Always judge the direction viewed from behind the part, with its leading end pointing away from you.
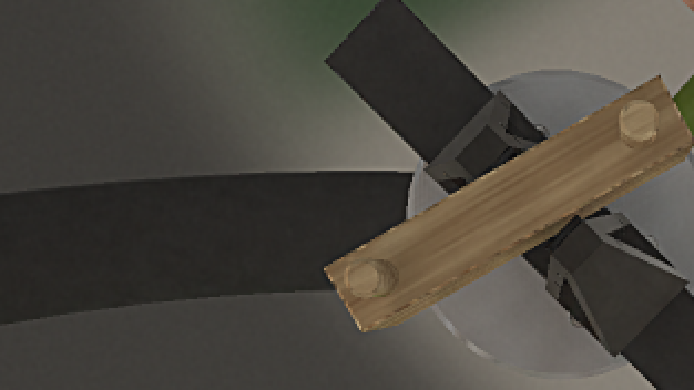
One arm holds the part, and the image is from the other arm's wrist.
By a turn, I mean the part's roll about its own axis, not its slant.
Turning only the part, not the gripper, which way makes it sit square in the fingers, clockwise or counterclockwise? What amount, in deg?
Clockwise, 15.9 degrees

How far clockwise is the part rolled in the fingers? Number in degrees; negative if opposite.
-15.9
